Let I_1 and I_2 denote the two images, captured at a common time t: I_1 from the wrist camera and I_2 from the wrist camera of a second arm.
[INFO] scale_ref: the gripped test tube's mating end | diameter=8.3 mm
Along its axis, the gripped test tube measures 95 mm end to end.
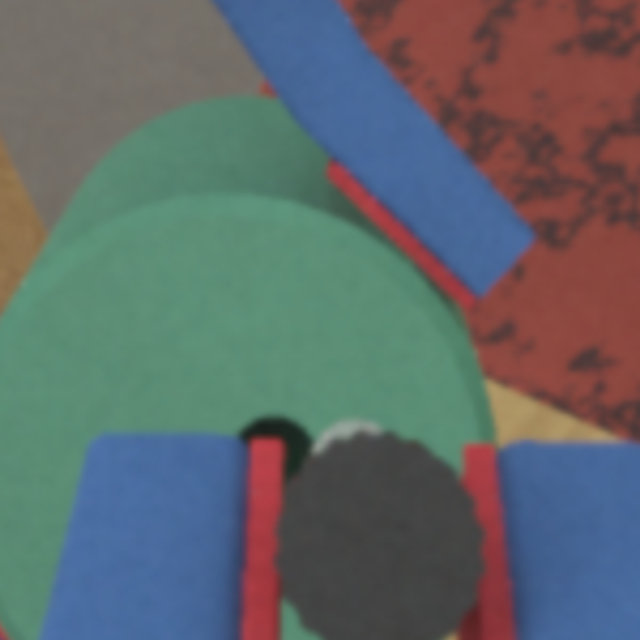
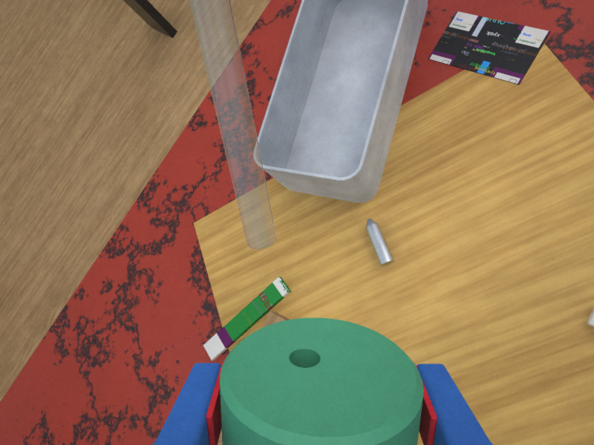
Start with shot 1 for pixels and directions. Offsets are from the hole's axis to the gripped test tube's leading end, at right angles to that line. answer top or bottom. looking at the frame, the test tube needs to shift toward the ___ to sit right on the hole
bottom
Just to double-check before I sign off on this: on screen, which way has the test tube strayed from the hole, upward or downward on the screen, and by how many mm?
Upward, 9.6 mm
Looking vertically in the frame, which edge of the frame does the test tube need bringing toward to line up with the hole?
The bottom edge
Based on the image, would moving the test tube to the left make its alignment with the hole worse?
No
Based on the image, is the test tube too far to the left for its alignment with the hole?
No
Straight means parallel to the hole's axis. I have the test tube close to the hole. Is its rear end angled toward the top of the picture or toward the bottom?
Top
